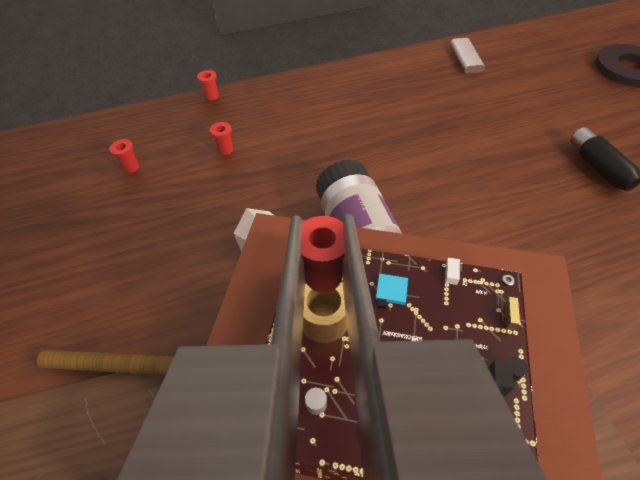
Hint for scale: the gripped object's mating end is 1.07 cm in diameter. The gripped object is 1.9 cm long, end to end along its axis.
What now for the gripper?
It's lined up and straight, so guide it straight in.

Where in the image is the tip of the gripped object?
(323, 276)

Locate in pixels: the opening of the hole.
(323, 300)

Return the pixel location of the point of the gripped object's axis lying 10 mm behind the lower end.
(323, 257)

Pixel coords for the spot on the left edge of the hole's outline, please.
(306, 300)

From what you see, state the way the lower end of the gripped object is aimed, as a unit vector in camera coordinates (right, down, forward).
[0.02, 0.60, 0.80]

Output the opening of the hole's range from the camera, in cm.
13.8 cm

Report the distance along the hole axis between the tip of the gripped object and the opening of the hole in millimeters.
14.1 mm

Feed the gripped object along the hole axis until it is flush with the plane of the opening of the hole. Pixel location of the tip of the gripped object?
(324, 300)

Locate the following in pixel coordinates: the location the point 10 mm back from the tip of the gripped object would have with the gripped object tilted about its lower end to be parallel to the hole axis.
(322, 257)

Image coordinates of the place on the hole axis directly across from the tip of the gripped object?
(323, 276)
